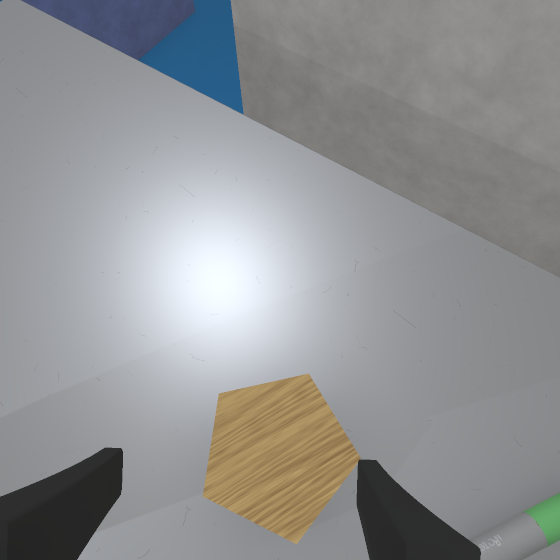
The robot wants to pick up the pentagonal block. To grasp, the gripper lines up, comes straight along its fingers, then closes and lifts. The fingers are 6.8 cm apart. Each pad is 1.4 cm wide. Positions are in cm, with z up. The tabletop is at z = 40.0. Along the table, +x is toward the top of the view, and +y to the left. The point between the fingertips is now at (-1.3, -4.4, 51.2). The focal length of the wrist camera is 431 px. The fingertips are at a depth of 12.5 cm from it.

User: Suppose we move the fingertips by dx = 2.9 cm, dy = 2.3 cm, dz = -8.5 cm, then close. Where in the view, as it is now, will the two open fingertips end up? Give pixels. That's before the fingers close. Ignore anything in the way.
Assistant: (143, 411) and (279, 417)

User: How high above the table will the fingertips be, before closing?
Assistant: 2.7 cm

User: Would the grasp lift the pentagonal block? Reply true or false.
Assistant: false

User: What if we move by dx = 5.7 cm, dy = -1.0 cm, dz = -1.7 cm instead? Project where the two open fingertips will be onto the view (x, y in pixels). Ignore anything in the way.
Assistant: (187, 307) and (366, 314)

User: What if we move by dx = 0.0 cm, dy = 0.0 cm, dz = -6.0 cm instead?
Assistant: (171, 473) and (335, 481)
